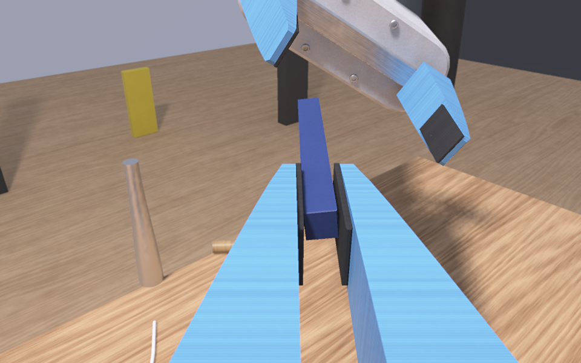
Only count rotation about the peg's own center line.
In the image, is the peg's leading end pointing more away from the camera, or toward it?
away
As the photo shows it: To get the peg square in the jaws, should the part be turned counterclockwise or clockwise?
clockwise
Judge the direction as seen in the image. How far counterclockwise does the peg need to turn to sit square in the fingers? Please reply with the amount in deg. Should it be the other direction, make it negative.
-6
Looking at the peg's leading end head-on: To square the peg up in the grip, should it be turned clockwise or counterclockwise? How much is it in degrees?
6° counterclockwise
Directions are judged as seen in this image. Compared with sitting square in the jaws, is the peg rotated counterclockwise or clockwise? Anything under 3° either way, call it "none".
counterclockwise
